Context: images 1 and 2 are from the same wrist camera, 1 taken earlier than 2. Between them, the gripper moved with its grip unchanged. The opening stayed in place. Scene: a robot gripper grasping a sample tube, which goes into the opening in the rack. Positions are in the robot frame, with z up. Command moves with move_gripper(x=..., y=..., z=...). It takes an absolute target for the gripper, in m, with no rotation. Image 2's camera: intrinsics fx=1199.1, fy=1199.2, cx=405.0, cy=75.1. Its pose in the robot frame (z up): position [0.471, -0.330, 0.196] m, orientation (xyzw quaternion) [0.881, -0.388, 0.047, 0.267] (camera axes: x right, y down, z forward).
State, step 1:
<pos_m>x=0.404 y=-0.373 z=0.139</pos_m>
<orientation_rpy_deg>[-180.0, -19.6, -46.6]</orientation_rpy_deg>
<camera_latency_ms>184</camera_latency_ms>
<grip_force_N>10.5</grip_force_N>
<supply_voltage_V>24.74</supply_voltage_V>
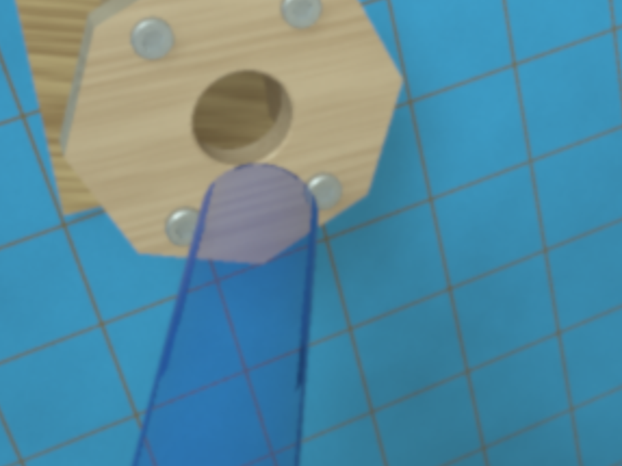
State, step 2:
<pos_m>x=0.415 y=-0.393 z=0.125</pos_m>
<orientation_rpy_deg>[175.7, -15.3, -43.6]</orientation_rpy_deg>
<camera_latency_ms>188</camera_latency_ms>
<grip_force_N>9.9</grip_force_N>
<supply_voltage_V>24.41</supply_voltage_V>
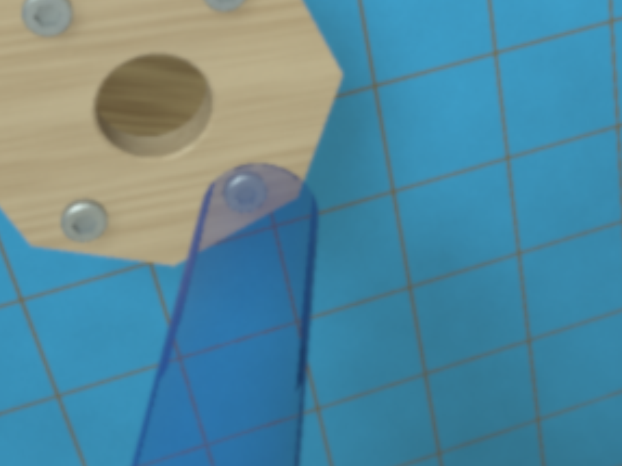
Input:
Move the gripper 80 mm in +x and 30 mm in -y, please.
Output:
move_gripper(x=0.495, y=-0.423, z=0.125)
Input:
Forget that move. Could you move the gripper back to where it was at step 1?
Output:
move_gripper(x=0.404, y=-0.373, z=0.139)
